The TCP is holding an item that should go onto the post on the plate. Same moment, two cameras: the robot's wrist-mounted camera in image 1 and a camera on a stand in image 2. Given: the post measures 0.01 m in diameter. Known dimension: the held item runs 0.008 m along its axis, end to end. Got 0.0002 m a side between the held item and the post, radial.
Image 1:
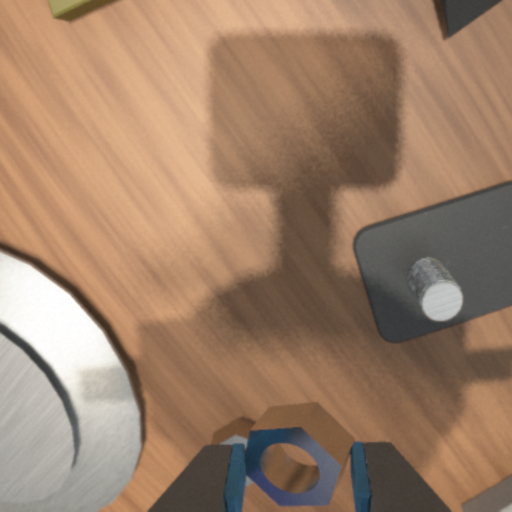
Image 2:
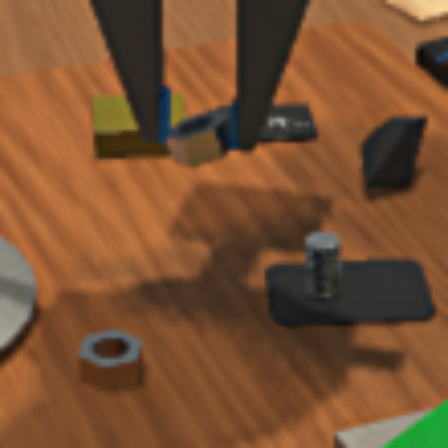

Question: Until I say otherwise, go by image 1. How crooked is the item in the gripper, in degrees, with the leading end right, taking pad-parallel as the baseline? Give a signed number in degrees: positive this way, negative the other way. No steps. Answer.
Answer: 20

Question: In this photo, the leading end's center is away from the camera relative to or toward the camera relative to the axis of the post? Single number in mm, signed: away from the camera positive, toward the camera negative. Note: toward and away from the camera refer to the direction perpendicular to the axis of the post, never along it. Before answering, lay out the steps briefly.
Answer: Image 1: leading end at (306,441), post at (442,301)
Image 2: leading end at (206,153), post at (323,239)
Let g be the gap along the axis, d the offset away from image 1's camera, and s the offset to the right in image 1
s ≈ -33.1 mm
In image 1 it looks 9.1 mm out along the axis: 0.45 g + 0.85 d + 0.26 s = 9.1
In image 2 it looks 22.7 mm out along the axis: 0.86 g - 0.51 d + 0.06 s = 22.7
Solving: g = 31.2 mm, d = 4.3 mm
Answer: 4.3

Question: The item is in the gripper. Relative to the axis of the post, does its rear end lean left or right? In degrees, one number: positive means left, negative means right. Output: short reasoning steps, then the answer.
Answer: Leading end at (306,441)
10 mm back along its center line: (286,474)
If it were straight, that would be at (307,477)
The difference has a component of 19.1 px left
At about 6.07 px/mm, that's 19.1 / 6.07 = 3.1 mm
Its rear end leans asin(3.1 / 10) = 18° that way, so its leading end points right
Answer: 18

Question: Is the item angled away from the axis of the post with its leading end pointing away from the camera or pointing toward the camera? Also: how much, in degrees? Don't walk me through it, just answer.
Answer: Away, 7°
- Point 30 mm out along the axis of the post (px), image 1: (482,366)
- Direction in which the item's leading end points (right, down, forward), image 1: [0.33, -0.19, 0.93]
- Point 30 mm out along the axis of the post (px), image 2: (325,146)
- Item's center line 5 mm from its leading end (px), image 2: (200,136)
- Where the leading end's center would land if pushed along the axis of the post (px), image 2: (207,250)
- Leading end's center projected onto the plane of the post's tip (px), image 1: (305,359)

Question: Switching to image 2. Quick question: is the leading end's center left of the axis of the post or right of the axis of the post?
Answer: Left

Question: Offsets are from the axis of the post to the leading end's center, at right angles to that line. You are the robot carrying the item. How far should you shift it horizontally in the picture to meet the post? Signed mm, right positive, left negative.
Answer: +32.7 mm
